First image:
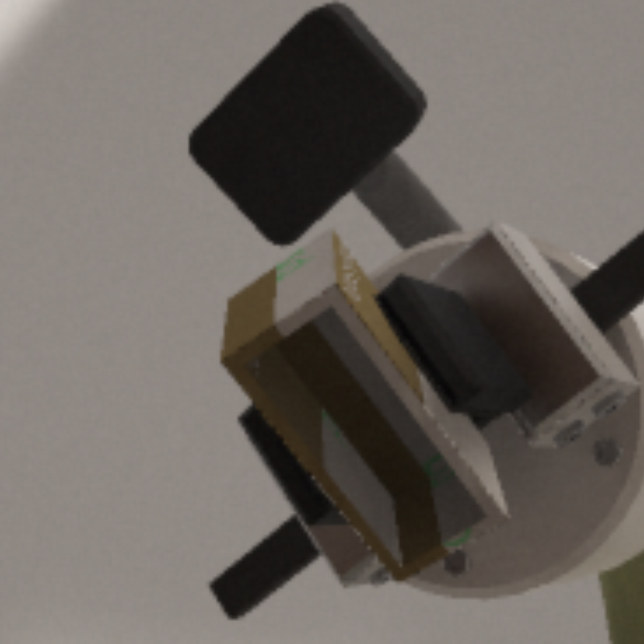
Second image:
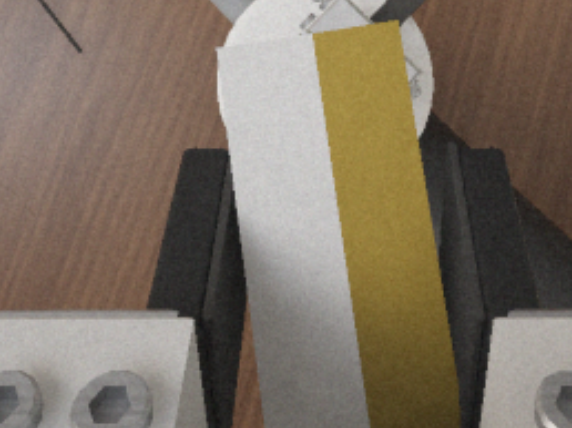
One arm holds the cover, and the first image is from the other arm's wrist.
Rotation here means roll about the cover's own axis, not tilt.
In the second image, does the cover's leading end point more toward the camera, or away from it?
Away
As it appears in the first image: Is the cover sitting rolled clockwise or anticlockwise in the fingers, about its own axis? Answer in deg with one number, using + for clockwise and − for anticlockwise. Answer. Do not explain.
+8.8
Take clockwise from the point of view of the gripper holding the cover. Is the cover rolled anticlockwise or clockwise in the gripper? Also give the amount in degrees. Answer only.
Anticlockwise, 8.8 degrees
